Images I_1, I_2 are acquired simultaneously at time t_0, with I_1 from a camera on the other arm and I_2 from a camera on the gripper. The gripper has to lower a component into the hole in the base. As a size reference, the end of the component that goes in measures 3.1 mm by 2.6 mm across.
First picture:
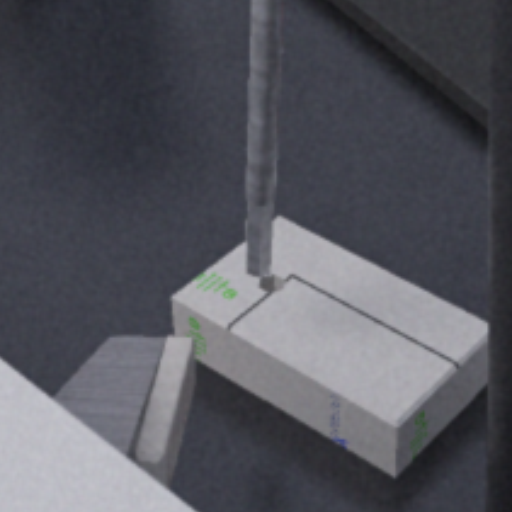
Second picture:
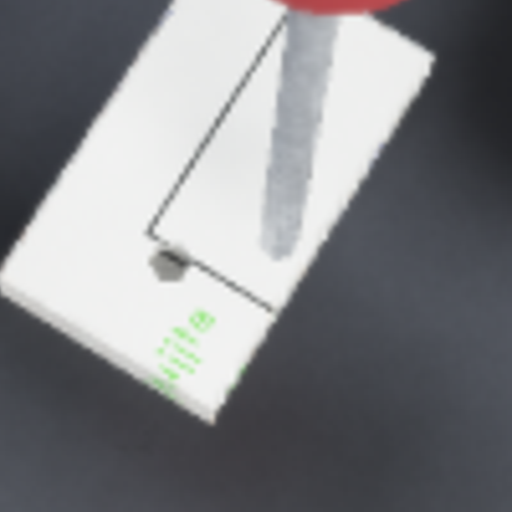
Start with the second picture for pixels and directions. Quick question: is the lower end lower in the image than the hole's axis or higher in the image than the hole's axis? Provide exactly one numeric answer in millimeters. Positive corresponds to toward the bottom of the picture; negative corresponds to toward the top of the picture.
+0.1

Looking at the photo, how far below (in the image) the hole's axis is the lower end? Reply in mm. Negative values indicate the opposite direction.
+0.1

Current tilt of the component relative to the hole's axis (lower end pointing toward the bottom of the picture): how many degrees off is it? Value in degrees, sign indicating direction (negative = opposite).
+3.2

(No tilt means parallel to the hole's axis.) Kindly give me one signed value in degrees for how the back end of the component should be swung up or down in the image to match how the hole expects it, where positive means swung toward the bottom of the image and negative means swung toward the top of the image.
+3.2°

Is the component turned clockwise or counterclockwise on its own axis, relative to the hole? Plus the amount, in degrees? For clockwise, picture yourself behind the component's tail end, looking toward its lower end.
Can't tell exactly from this view: probably between 10.0° counterclockwise and 40.0° counterclockwise. A closer look or another angle would help.
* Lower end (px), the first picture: (258, 270)
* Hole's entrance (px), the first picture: (271, 283)
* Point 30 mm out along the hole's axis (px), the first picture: (265, 63)
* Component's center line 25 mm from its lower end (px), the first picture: (265, 73)
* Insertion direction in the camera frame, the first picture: [-0.01, 0.76, 0.64]
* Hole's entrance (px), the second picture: (170, 261)
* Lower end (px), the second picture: (278, 242)
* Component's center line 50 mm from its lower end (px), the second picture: (309, 46)
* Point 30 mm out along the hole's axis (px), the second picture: (176, 184)
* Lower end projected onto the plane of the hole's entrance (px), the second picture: (273, 263)
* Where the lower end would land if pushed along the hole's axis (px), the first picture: (260, 329)

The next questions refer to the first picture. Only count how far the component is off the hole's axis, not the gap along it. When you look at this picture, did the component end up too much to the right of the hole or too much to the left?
left
